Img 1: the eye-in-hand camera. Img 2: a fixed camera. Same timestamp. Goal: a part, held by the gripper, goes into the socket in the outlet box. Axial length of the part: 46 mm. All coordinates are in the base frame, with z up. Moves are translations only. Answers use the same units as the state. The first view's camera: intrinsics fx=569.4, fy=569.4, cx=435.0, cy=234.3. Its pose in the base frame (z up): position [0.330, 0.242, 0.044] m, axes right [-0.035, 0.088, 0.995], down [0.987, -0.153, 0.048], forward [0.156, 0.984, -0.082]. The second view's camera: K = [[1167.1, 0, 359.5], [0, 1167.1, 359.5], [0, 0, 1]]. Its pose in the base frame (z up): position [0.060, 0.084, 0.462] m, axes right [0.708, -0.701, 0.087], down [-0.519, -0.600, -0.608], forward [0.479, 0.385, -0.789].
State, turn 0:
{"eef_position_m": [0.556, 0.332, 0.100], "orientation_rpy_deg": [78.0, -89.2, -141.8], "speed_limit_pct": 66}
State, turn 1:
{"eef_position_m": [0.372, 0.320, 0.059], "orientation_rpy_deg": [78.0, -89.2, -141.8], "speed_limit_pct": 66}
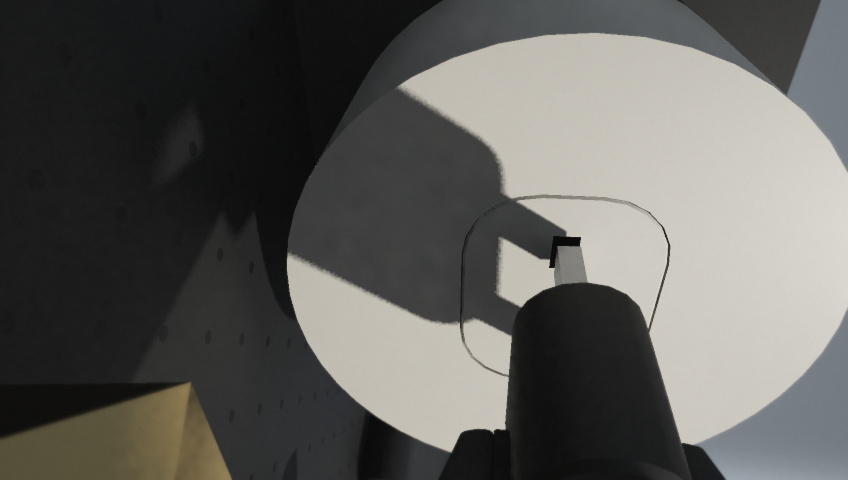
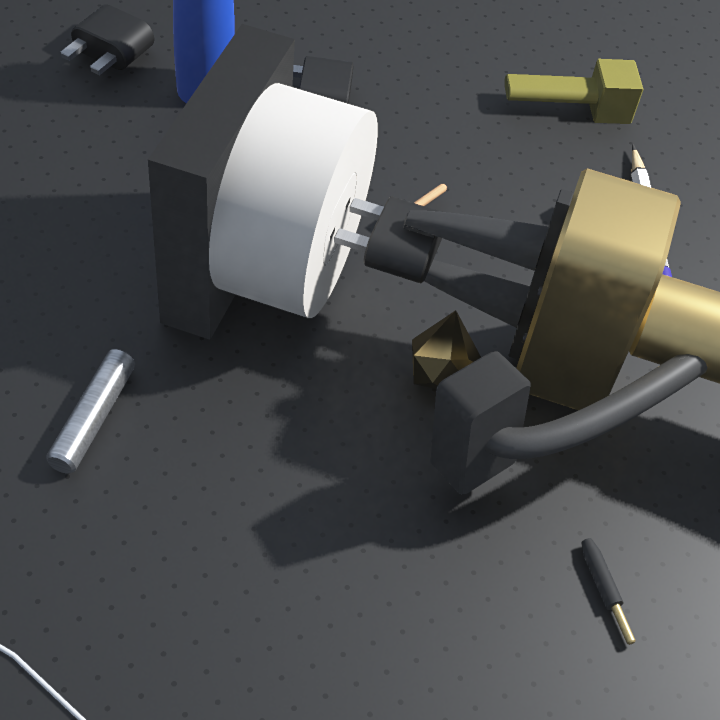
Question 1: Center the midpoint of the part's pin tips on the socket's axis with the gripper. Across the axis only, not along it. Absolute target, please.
[0.372, 0.320, 0.059]
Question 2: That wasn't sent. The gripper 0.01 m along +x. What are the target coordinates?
[0.382, 0.320, 0.059]
